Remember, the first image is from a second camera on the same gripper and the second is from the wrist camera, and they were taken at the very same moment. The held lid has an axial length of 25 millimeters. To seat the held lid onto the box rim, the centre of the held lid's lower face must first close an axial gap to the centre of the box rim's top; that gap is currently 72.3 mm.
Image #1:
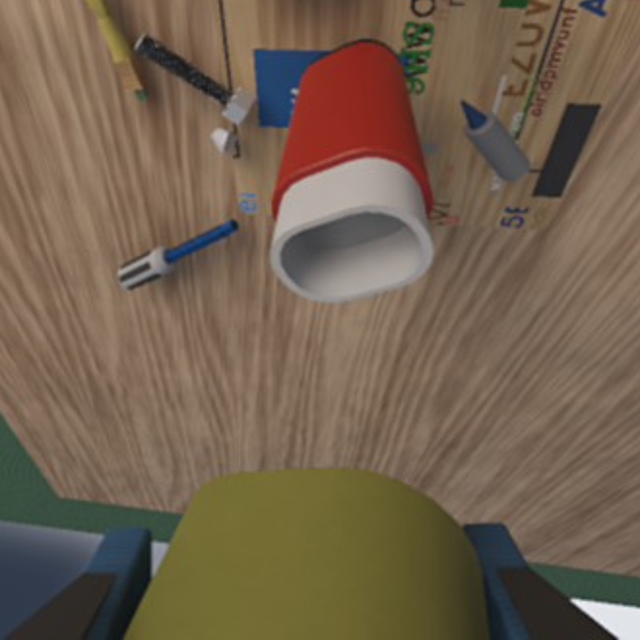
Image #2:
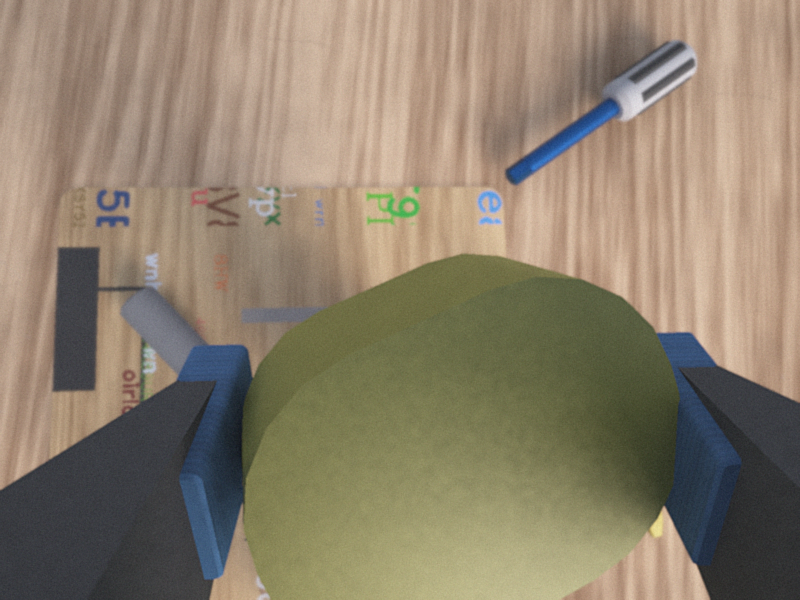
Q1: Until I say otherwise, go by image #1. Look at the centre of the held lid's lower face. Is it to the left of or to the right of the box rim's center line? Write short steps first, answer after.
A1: Leading end at (323, 555), box rim at (349, 258)
Gap along the axis ≈ 72.3 mm
Pushed straight on, it lands at (336, 262)
Its miss has a component of 13.3 px to the left
Scale that way ≈ 3.14 px/mm
Offset = 13.3 / 3.14 = 4.2 mm
Final answer: Left
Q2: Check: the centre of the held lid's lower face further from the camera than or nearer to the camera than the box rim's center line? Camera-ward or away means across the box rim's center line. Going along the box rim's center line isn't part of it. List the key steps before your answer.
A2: Leading end at (323, 555), box rim at (349, 258)
Gap along the axis ≈ 72.3 mm
Pushed straight on, it lands at (336, 262)
Its miss has a component of 4.8 px further from the camera
Scale that way ≈ 2.16 px/mm
Offset = 4.8 / 2.16 = 2.2 mm
Final answer: Further
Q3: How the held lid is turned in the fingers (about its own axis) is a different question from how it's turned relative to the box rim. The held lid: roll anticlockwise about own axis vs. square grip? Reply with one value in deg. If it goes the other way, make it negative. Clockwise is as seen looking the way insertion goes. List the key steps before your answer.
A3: Across its leading end, its midline runs from (199, 553) to (478, 557)
Square in the fingers, that would run from (187, 518) to (481, 597)
So it's rolled about 20° anticlockwise
Final answer: 20
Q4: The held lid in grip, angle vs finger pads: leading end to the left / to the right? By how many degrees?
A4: 14° right
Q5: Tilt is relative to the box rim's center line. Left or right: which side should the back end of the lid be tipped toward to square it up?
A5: Right
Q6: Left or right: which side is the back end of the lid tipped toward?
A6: Left
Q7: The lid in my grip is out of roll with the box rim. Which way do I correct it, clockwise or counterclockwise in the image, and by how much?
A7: Counterclockwise, by 4°.
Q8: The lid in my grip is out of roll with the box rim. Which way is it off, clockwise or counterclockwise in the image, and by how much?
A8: Clockwise, by 4°.
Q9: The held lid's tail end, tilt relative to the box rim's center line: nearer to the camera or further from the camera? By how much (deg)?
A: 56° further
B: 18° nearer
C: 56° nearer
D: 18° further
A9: B
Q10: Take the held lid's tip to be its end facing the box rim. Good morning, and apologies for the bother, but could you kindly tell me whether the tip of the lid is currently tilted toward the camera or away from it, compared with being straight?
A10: Away
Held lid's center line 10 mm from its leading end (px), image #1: (311, 623)
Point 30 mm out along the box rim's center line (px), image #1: (348, 343)
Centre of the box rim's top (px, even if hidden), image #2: (373, 406)
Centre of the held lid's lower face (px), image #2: (423, 407)
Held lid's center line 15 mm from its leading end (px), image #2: (454, 445)
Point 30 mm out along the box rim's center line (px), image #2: (380, 411)
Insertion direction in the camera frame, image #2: [-0.09, 0.13, 0.99]
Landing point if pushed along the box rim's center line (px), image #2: (388, 397)
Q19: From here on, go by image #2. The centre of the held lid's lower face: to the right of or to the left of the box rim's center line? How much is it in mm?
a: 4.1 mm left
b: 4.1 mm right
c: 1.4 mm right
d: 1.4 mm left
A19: b
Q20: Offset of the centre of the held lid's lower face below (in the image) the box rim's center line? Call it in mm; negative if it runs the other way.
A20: -2.5
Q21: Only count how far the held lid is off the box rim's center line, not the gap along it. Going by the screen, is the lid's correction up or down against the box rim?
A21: The correction is down on the screen.
